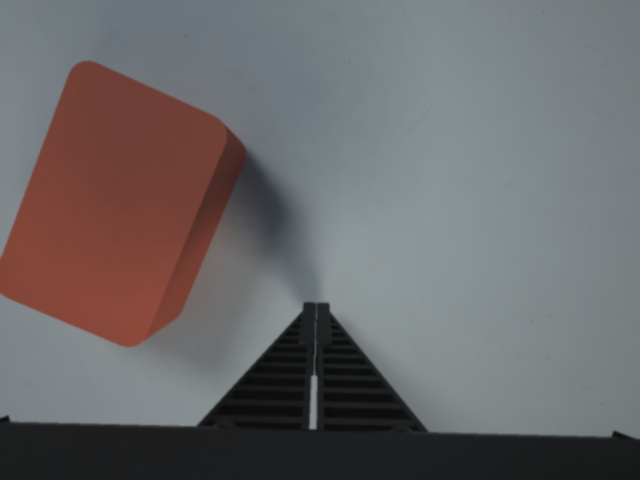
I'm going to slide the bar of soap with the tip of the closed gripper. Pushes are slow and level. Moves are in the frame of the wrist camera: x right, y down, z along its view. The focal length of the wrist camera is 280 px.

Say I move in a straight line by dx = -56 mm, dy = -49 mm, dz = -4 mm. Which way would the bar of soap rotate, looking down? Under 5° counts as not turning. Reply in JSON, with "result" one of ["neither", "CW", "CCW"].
{"result": "CCW"}

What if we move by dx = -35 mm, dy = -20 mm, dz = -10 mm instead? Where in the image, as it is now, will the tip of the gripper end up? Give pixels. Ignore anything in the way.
(231, 274)

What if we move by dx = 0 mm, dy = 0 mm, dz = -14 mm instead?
(315, 325)
